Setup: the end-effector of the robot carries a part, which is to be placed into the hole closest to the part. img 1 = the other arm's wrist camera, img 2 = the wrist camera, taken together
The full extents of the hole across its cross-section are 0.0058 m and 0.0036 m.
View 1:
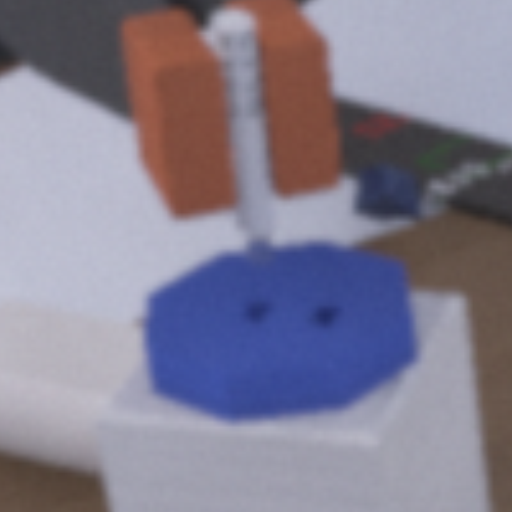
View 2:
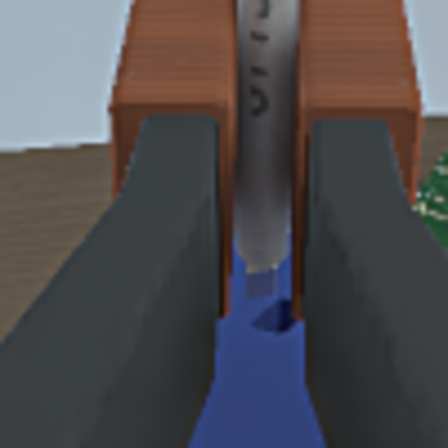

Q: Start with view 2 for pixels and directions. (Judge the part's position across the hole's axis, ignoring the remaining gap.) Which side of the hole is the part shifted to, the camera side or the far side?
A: The camera side, 3 mm.
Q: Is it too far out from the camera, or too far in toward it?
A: Too far in toward the camera, 3 mm.
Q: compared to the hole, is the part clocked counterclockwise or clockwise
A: counterclockwise
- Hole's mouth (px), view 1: (255, 311)
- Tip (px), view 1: (258, 256)
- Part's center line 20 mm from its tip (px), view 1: (243, 120)
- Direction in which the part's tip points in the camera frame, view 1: [0.03, 0.94, 0.33]
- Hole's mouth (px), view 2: (279, 317)
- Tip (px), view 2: (261, 283)
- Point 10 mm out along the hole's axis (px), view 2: (284, 240)
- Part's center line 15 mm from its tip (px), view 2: (264, 155)
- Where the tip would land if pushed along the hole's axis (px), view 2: (258, 334)
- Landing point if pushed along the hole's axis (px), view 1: (264, 299)
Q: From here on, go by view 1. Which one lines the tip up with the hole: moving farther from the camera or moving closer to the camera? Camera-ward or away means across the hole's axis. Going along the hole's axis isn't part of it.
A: Closer
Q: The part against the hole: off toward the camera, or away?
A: away
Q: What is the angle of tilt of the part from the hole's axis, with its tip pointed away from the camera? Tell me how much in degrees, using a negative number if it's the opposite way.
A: 1
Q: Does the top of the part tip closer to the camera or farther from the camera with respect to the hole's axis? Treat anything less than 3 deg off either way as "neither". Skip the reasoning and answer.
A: neither
